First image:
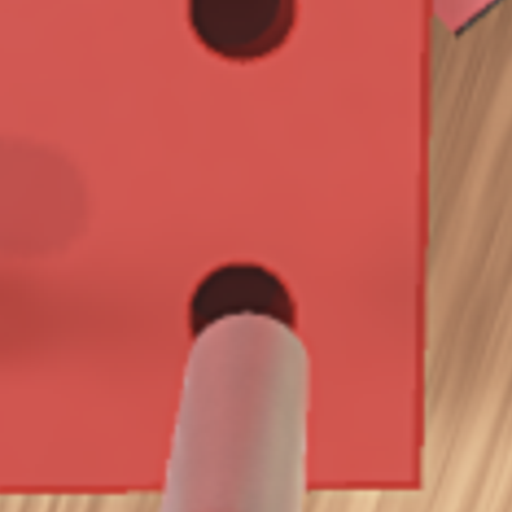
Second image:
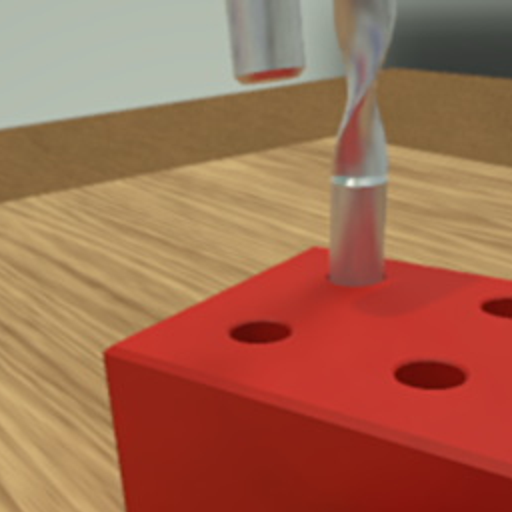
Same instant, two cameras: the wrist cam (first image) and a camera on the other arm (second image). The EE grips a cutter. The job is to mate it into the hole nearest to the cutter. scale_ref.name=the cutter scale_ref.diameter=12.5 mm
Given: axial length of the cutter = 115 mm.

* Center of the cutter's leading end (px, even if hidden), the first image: (248, 366)
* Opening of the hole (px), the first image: (241, 315)
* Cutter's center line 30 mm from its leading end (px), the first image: (234, 485)
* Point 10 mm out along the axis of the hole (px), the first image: (246, 330)
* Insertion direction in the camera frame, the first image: [-0.08, -0.31, 0.95]
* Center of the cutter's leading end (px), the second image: (270, 80)
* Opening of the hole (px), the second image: (260, 330)
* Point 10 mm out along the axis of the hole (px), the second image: (258, 282)
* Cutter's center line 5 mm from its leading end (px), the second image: (267, 48)
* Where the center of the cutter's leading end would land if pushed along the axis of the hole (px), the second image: (276, 330)
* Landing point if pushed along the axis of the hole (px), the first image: (227, 293)
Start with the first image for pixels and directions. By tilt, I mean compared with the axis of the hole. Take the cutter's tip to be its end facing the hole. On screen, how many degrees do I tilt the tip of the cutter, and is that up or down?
10°, down
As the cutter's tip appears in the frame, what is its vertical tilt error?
Tip tilted up
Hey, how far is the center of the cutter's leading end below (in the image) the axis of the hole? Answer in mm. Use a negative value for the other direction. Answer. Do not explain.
-3
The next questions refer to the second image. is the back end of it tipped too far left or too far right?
left
